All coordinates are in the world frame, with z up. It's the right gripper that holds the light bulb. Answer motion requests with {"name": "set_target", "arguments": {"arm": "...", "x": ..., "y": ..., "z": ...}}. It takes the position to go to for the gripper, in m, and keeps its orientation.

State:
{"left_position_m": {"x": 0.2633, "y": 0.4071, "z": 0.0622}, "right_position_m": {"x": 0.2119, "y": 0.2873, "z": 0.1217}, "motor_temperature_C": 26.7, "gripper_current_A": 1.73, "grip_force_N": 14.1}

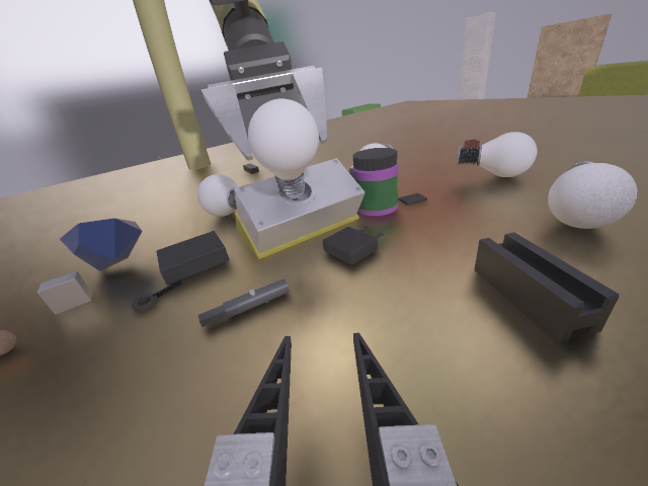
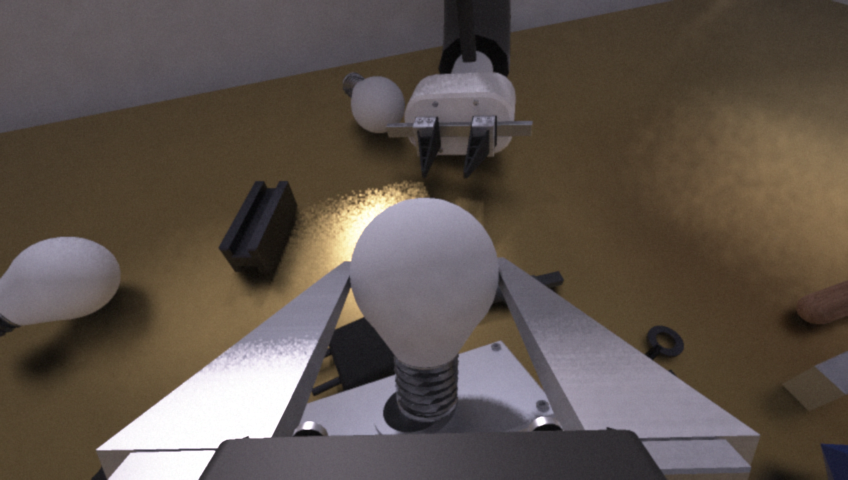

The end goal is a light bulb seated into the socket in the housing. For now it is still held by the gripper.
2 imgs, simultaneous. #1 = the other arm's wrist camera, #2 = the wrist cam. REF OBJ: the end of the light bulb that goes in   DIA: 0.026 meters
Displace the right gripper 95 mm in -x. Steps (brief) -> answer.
Now at {"x": 0.2119, "y": 0.2873, "z": 0.1217}
Move by {"x": -0.0950, "y": 0.0000, "z": 0.0000}
x: 0.2119 - 0.0950 = 0.1169
y: 0.2873 + 0.0000 = 0.2873
z: 0.1217 + 0.0000 = 0.1217
Answer: {"name": "set_target", "arguments": {"arm": "right", "x": 0.1169, "y": 0.2873, "z": 0.1217}}
